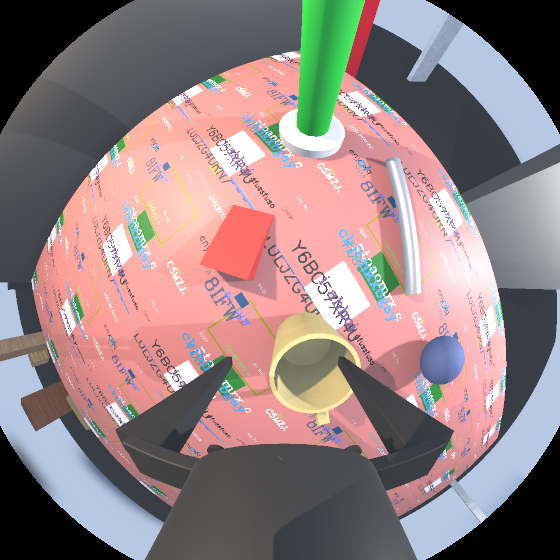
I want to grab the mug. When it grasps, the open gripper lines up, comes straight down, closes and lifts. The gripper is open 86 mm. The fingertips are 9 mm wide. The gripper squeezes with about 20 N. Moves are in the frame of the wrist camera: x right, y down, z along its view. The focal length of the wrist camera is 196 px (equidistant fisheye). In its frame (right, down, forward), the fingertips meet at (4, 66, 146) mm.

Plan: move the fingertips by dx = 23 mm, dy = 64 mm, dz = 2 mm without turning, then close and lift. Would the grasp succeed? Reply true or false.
true
